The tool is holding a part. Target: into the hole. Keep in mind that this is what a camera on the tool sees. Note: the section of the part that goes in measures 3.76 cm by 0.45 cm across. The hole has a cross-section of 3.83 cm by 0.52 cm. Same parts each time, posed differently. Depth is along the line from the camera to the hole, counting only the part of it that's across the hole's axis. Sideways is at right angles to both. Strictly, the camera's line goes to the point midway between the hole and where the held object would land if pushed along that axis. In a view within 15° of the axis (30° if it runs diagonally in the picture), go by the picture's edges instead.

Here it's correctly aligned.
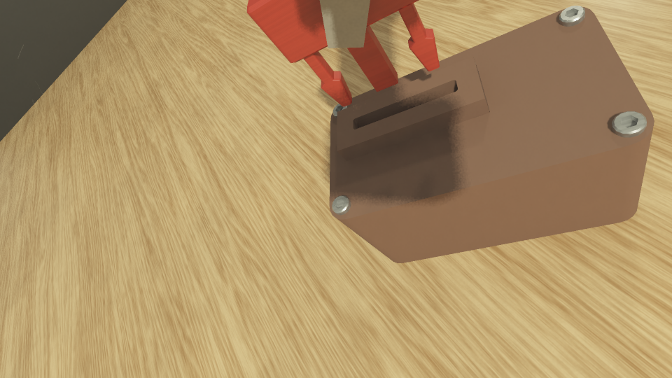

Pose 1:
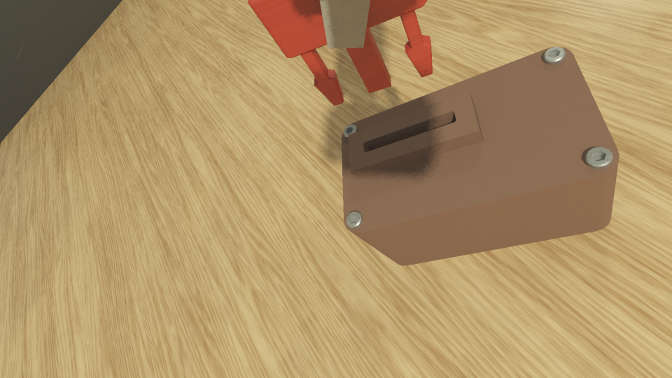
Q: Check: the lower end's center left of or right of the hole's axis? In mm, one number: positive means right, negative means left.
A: 1.6

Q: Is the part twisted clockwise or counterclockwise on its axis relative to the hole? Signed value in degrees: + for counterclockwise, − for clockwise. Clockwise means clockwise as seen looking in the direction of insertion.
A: 0
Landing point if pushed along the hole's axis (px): [413, 135]
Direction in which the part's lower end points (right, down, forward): [0.42, 0.46, 0.78]

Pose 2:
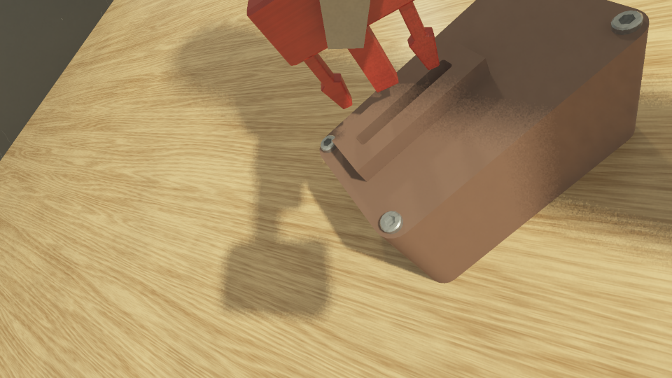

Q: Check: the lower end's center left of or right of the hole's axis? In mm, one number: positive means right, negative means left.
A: -0.9

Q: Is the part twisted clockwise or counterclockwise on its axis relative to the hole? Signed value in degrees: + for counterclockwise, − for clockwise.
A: -27
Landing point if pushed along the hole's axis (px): [395, 97]
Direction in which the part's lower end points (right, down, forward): [0.51, 0.45, 0.73]

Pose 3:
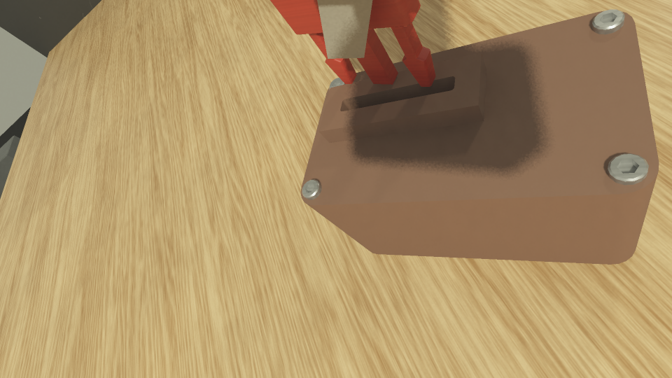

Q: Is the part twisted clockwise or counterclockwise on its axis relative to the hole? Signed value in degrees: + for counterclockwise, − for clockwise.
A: -17
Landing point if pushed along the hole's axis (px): [386, 79]
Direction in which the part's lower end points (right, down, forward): [0.50, 0.45, 0.74]

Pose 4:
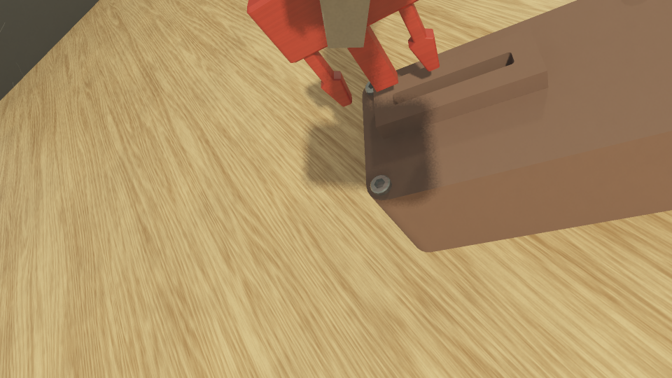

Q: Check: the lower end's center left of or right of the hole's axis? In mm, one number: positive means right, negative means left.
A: -17.7

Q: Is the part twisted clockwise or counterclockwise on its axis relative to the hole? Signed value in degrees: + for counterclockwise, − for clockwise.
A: 0
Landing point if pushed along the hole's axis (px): [396, 100]
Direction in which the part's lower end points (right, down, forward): [0.51, 0.45, 0.73]

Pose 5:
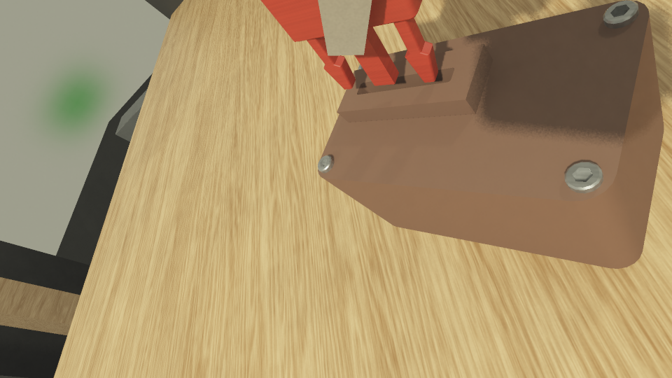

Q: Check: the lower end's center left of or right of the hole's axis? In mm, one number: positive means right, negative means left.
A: -2.7

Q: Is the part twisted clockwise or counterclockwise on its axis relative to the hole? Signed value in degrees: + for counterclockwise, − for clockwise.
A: 4
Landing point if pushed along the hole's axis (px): [395, 89]
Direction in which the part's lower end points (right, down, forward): [0.51, 0.45, 0.73]
